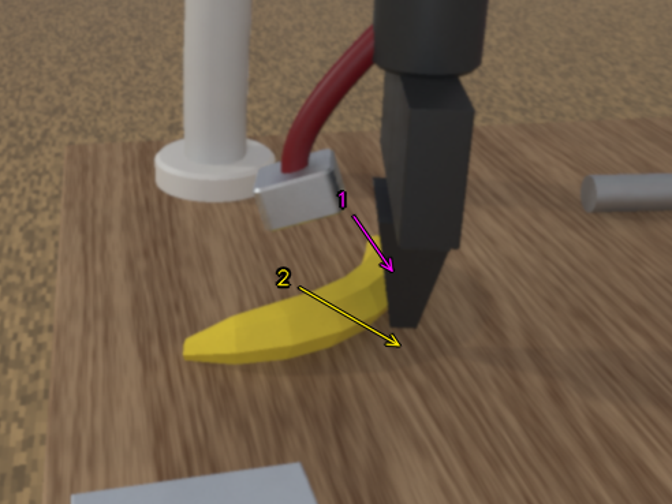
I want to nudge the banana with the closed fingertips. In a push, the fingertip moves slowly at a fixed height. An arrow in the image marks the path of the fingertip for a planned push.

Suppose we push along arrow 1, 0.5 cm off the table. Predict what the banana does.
It slides, and turns clockwise by about 15° (seen from above).
